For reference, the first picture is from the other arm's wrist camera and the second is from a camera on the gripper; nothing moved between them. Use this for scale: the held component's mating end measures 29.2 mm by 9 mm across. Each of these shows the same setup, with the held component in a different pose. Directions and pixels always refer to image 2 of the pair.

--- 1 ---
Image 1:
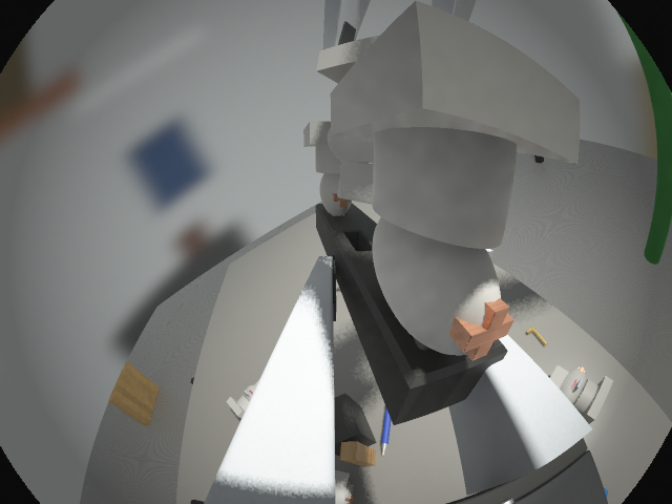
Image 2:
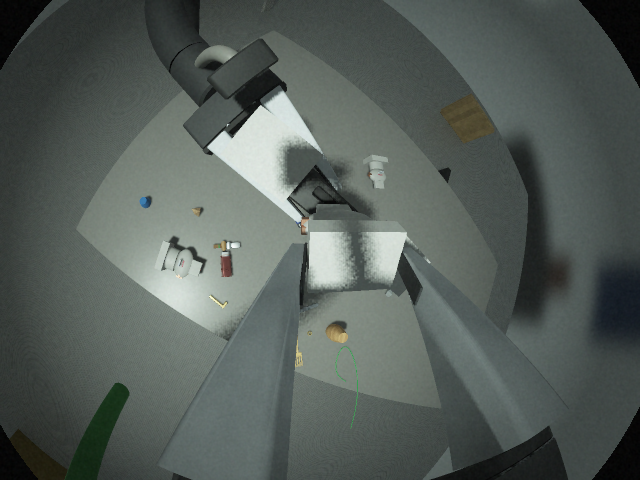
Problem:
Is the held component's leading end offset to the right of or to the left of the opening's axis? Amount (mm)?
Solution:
1.5 mm right

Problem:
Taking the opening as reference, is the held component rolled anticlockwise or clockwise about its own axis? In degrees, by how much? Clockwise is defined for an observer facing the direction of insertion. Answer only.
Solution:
39° anticlockwise

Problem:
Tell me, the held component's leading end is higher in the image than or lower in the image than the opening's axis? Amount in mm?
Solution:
5.3 mm lower

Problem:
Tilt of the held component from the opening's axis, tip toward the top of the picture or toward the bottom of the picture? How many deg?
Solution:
11° up

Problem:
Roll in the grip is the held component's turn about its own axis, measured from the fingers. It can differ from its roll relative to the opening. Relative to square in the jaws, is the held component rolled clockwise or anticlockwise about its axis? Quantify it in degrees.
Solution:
1° clockwise

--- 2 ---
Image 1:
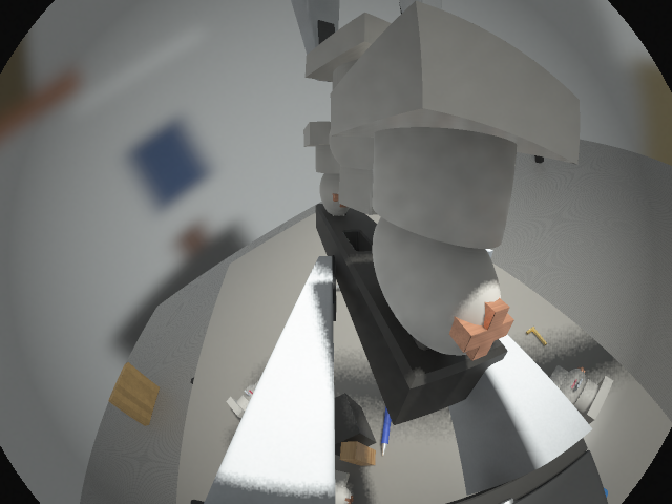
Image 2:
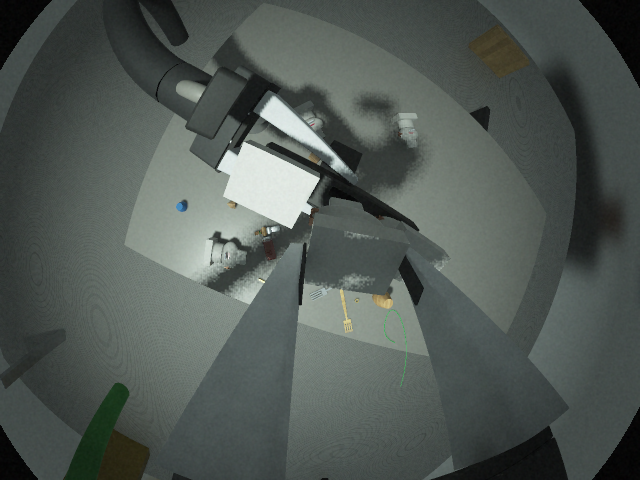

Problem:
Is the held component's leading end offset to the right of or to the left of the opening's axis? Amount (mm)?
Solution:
0.0 mm

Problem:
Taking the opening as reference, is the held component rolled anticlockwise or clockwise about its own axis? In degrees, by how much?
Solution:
18° anticlockwise

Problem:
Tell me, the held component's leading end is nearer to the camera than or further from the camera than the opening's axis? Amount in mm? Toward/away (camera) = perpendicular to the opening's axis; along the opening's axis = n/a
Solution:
0.0 mm

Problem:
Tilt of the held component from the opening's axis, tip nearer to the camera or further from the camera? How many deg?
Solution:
2° nearer

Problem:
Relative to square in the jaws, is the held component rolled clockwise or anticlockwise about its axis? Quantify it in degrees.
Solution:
8° clockwise

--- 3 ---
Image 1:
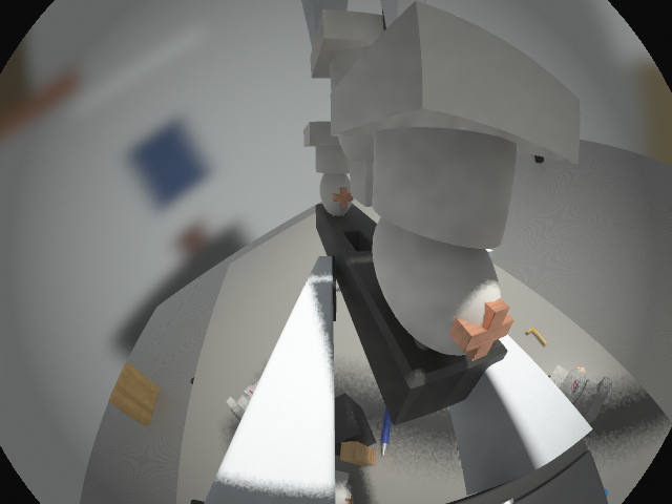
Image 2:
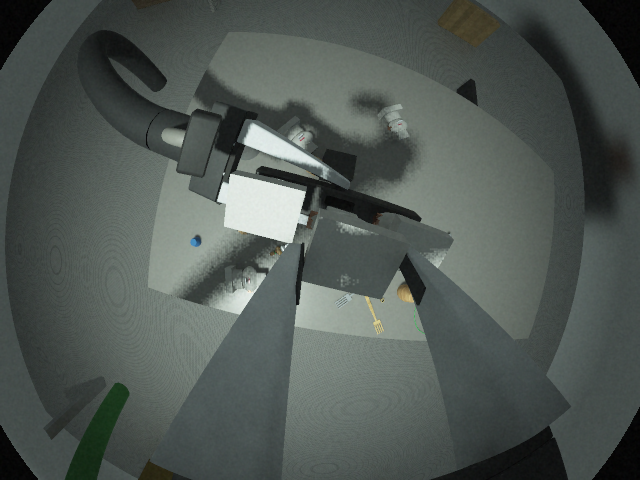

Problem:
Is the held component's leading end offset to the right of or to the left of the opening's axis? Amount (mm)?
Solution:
1.5 mm left

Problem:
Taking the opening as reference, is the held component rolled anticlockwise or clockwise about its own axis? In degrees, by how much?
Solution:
1° clockwise

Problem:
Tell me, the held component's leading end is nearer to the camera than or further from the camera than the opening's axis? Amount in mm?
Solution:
2.9 mm further

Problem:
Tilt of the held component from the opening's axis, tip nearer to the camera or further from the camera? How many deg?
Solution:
2° further

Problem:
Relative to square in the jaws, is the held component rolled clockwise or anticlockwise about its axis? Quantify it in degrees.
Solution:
15° clockwise
